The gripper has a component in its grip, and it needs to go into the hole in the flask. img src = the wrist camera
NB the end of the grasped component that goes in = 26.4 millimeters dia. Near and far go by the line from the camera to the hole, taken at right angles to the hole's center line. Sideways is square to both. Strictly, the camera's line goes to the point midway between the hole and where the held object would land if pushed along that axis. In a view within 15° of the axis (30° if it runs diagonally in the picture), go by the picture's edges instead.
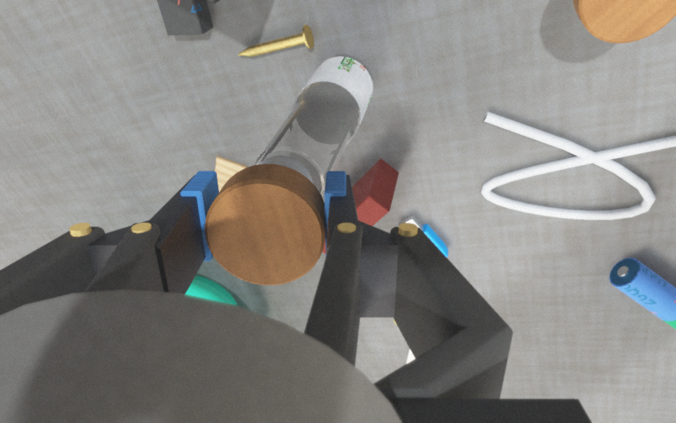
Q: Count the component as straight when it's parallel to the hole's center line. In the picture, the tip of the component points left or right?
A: left
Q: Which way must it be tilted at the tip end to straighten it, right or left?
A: right
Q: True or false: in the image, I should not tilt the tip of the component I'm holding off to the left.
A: True
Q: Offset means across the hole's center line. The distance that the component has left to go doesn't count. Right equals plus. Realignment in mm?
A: 1 mm
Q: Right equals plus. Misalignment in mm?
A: -1 mm
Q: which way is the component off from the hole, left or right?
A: left
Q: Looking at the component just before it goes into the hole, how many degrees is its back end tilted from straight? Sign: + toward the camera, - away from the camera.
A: +17°
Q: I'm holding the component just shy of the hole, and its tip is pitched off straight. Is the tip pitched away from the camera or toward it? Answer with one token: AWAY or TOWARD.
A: AWAY
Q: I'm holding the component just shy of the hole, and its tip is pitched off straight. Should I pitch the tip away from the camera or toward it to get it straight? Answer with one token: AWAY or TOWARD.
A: TOWARD
